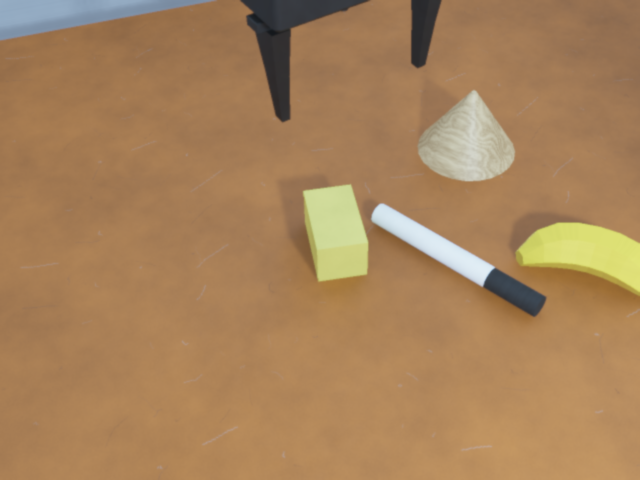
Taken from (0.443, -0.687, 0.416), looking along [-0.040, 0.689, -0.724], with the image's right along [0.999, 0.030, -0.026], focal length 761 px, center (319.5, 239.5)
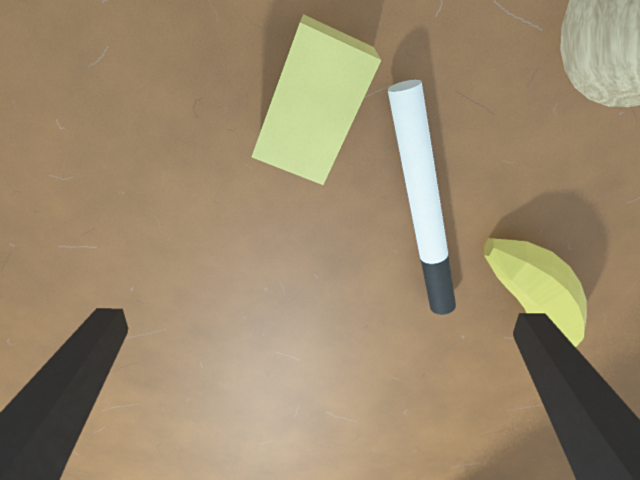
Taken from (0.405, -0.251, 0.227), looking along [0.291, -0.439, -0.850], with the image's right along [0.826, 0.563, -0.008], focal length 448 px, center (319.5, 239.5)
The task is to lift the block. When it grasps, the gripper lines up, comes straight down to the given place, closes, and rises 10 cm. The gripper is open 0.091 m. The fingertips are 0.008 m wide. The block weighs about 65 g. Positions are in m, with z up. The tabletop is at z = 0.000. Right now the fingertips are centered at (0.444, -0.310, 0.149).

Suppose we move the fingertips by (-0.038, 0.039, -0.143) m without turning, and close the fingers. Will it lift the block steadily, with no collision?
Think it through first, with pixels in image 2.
Open fingertips: (198, 8) and (404, 10)
Their height above the table: 0.005 m
Way in: clear.
The fingers overlap it by 0.028 m from their tips.
They only catch its edge, so the first finger pushes it aside.
Answer: No
